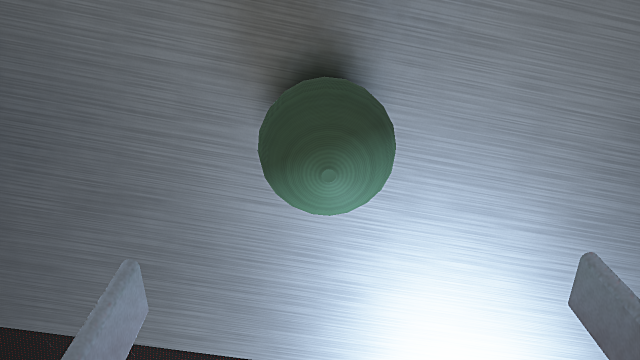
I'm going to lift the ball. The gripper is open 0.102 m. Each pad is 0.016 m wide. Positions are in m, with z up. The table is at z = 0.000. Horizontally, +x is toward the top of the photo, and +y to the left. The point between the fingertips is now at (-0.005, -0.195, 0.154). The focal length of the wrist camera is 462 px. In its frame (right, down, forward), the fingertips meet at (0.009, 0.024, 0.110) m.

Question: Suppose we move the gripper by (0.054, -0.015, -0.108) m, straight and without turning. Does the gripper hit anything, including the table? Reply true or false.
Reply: false

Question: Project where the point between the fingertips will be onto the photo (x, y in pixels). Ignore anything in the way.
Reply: (376, 3)

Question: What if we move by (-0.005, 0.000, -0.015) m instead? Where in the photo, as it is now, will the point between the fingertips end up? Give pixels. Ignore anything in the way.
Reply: (353, 261)

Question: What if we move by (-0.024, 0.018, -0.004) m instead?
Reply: (287, 345)

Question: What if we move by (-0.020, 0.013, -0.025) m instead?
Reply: (306, 283)

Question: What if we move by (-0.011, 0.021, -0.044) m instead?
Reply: (282, 227)

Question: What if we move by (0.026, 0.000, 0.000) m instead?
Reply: (364, 183)
